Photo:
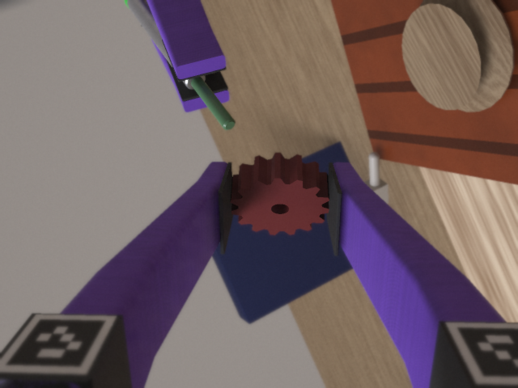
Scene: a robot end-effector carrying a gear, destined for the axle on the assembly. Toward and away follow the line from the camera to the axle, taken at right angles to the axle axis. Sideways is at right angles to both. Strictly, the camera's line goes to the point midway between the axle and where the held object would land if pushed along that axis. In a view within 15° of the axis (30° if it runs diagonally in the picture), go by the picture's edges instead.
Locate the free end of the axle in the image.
(230, 125)

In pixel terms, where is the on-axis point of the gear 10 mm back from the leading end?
(280, 205)

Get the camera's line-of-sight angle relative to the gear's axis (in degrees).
52.8°

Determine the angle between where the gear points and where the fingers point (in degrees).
32.6°

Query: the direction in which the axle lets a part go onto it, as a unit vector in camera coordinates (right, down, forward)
[-0.50, -0.69, 0.53]

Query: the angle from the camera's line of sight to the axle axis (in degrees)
50.0°

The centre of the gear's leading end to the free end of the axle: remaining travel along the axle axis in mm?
38 mm

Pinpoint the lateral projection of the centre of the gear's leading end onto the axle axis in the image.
(276, 186)

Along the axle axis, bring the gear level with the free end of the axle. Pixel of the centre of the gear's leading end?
(233, 123)

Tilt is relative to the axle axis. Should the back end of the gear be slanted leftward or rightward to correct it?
It should be slanted rightward.
